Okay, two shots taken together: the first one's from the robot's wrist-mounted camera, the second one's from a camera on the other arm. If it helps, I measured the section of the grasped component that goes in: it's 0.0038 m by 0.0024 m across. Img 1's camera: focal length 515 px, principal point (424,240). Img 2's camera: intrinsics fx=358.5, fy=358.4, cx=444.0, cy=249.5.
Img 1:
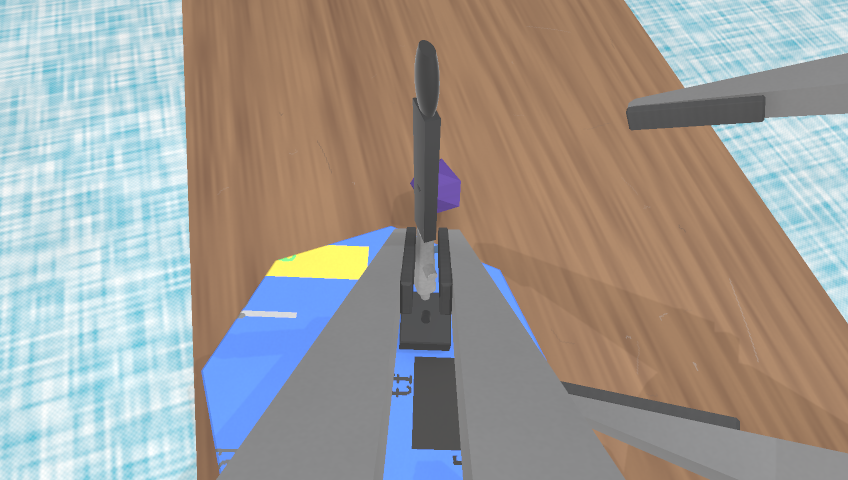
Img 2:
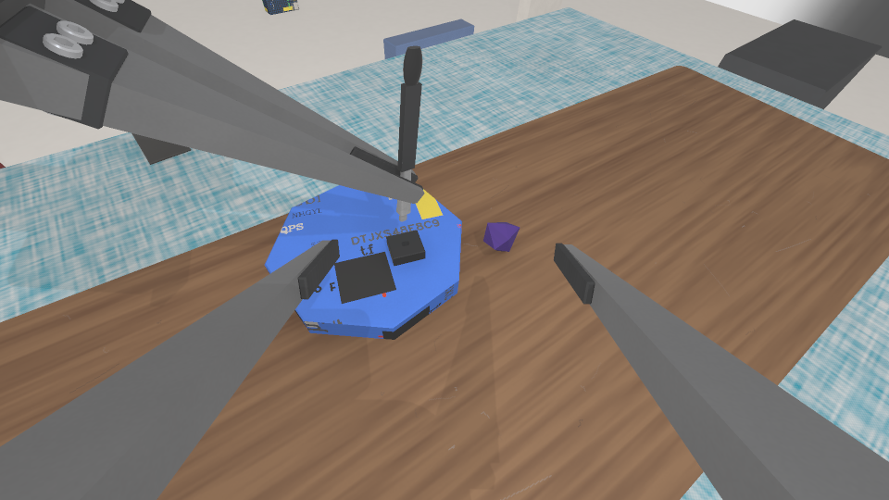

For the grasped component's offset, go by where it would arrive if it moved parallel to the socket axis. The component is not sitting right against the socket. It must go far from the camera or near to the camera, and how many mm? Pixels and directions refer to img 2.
Near to the camera, by 1.2 mm.
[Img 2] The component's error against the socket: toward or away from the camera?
Away
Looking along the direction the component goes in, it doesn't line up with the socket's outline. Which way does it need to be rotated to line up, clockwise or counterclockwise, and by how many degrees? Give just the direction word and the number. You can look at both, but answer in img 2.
clockwise 19.8
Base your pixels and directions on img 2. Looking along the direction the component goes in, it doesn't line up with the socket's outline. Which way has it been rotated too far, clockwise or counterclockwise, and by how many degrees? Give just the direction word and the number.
counterclockwise 19.8
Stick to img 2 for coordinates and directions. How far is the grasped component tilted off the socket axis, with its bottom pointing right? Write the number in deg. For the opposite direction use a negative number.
-5.7
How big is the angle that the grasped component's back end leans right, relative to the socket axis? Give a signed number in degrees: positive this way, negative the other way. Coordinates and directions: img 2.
5.7
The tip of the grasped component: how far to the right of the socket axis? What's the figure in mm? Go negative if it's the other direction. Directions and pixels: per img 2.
-0.4
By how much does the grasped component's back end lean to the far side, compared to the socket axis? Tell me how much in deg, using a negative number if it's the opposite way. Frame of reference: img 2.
4.0
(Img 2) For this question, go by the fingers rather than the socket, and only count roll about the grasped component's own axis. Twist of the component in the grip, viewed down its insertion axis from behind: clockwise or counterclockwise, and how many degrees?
Counterclockwise 19.8°
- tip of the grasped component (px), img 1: (424,294)
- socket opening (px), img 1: (425,316)
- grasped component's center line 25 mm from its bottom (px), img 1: (425,239)
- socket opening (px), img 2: (405,243)
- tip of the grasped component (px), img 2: (403,219)
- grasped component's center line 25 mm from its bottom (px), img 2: (405,175)
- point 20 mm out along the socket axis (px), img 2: (403,216)
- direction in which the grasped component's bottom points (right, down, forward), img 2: [-0.13, 0.68, 0.72]
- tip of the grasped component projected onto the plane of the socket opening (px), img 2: (404,241)
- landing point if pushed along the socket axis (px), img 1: (421,317)
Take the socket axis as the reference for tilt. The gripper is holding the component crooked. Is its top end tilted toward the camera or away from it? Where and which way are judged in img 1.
away
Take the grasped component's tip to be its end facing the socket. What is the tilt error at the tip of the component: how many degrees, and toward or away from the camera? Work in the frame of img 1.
6.0° toward the camera
